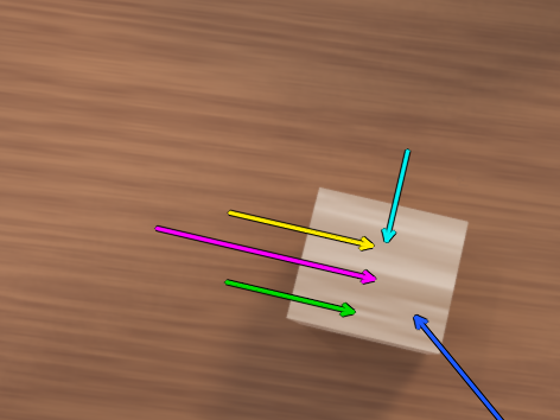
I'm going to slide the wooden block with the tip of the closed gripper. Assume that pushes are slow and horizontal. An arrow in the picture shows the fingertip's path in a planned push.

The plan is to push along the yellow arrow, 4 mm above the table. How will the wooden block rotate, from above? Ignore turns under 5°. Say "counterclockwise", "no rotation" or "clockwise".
clockwise
